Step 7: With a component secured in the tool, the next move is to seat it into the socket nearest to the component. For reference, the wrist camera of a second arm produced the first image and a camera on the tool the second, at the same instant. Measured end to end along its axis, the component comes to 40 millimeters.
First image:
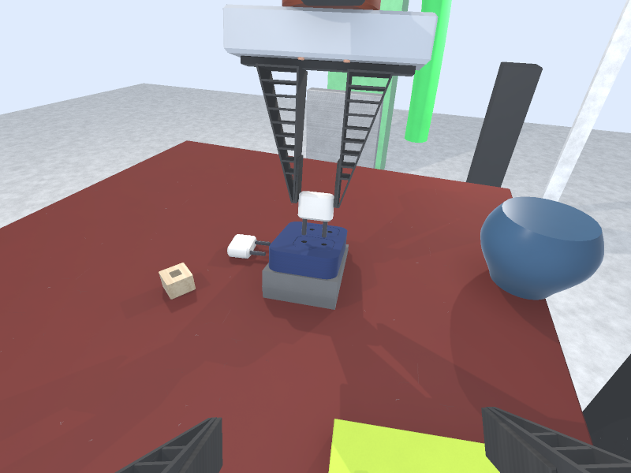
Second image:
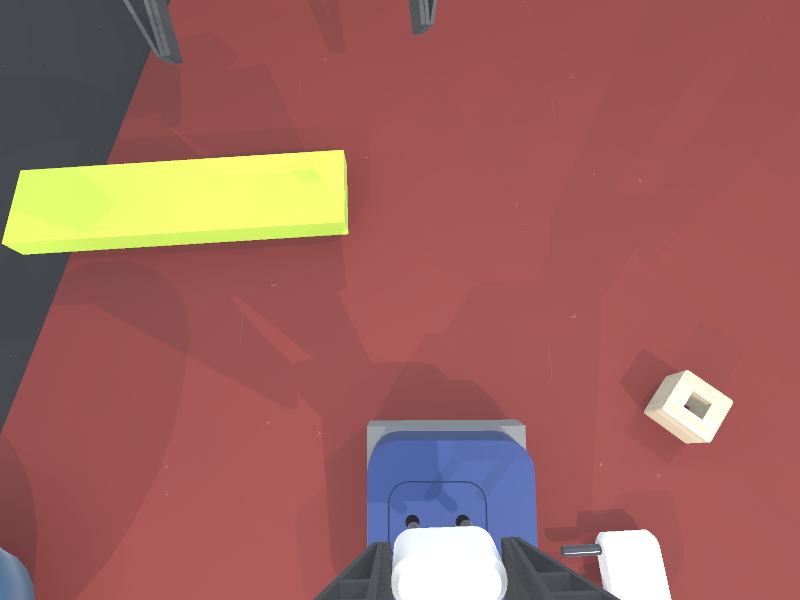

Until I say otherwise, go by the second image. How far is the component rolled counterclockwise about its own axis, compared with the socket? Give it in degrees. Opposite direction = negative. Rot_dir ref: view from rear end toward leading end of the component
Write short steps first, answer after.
Across its leading end, its midline runs from (407, 527) to (472, 525)
Matched to the socket, that would run from (407, 526) to (472, 526)
So it's rolled about 2° counterclockwise
Final answer: 2

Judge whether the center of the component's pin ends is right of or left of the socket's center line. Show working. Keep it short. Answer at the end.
Leading end at (439, 526), socket at (437, 522)
Gap along the axis ≈ 7.8 mm
Pushed straight in, it lands at (438, 518)
Its miss has a component of 1.6 px right
Scale that way ≈ 2.65 px/mm
Offset = 1.6 / 2.65 = 0.6 mm
Final answer: right

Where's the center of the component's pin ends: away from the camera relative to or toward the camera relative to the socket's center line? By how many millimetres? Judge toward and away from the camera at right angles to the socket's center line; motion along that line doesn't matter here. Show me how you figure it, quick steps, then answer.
The second image: leading end at (439, 526), socket at (437, 522)
The first image: leading end at (313, 235), socket at (314, 243)
Let g be the gap along the axis, d the offset away from the second image's camera, and s the offset to the right in the second image
s ≈ 0.6 mm
In the second image it looks 1.5 mm out along the axis: 0.35 g + 0.94 d = 1.5
In the first image it looks 6.7 mm out along the axis: 0.93 g + 0.38 d + 0.01 s = 6.7
Solving: g = 7.7 mm, d = -1.3 mm
Final answer: toward, 1.3 mm

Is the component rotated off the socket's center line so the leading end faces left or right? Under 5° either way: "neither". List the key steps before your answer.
Leading end at (439, 526)
30 mm back along its center line: (446, 566)
If it were straight, that would be at (446, 566)
The difference has a component of 0.0 px left
At about 3.39 px/mm, that's 0.0 / 3.39 = 0.0 mm
Its rear end leans asin(0.0 / 30) = 0° that way
Final answer: neither
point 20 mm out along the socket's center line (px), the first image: (315, 223)
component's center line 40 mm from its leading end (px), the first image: (317, 193)
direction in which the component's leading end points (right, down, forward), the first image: [-0.07, 0.94, 0.35]
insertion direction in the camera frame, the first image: [-0.07, 0.94, 0.35]
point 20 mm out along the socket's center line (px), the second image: (441, 545)
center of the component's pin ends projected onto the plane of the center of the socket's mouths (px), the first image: (313, 243)

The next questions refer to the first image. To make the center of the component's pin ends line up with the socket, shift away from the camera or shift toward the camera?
away

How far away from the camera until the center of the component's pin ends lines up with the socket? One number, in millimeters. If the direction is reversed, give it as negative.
1.3
